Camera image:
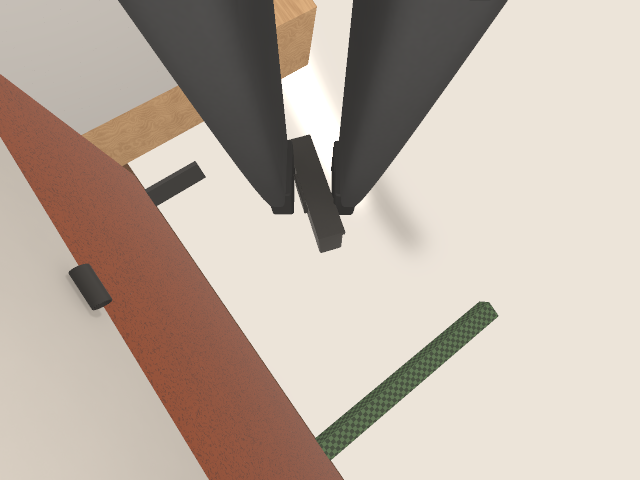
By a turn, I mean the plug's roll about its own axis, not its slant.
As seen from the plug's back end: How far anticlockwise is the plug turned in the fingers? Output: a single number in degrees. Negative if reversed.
16

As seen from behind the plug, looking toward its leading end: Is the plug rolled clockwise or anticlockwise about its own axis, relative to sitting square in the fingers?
Anticlockwise

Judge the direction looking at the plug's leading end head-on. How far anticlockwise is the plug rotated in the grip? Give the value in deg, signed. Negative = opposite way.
-16

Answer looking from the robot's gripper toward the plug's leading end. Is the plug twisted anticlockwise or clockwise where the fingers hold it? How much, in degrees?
16 degrees anticlockwise
